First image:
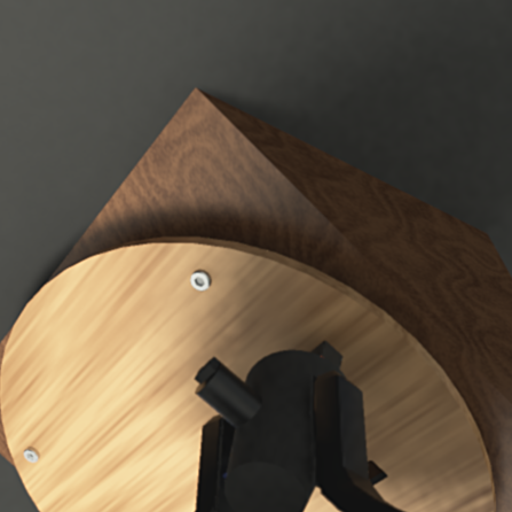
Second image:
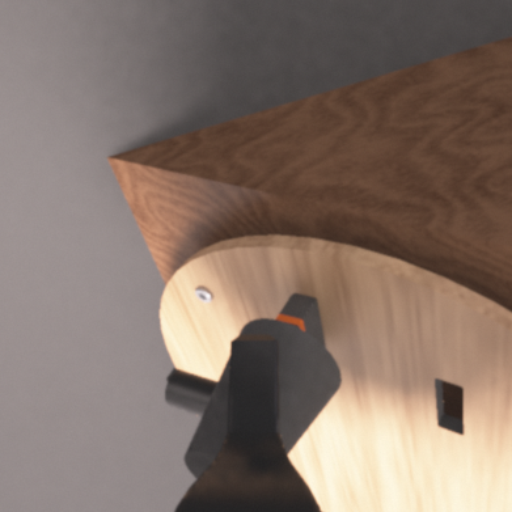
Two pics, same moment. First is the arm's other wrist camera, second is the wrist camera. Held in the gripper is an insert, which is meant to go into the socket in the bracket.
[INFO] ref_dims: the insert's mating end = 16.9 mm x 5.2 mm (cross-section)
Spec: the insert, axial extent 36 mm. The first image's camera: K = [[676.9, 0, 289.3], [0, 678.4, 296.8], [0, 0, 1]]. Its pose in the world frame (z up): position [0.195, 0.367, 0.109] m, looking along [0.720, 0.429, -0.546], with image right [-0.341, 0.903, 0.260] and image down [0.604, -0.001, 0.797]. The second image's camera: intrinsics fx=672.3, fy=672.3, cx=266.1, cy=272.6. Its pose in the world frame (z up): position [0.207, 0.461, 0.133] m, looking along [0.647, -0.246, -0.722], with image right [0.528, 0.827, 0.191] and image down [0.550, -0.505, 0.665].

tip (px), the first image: [307, 369]
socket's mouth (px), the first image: [353, 484]
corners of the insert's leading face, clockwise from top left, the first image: [273, 382], [325, 339], [342, 355], [290, 397]
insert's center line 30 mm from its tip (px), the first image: [274, 468]
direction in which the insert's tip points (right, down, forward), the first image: [0.21, -0.46, 0.86]
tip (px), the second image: [310, 323]
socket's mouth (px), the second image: [449, 407]
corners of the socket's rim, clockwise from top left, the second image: [434, 377], [463, 387], [464, 436], [437, 426]
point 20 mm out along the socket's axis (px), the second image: [408, 496]
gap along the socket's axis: 1.3 mm
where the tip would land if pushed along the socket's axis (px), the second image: [314, 319]
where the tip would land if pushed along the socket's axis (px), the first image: [309, 366]
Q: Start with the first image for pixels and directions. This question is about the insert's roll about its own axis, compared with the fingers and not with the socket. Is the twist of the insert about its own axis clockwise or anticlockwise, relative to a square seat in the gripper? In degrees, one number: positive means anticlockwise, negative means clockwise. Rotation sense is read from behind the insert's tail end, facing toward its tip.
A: 14
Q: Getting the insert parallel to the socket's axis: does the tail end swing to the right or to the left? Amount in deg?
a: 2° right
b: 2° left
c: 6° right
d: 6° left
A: d
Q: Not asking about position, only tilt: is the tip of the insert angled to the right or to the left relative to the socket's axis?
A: left
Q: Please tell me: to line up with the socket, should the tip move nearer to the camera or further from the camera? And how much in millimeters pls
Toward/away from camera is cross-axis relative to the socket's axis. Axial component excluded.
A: further, 25.3 mm
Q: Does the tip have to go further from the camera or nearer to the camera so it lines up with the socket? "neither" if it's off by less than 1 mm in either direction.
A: further
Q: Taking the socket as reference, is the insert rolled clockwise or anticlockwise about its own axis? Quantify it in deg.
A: 0°
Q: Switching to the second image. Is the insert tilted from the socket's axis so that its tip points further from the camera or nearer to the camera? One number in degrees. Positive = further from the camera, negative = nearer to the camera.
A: 5
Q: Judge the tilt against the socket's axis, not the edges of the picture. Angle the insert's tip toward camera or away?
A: toward
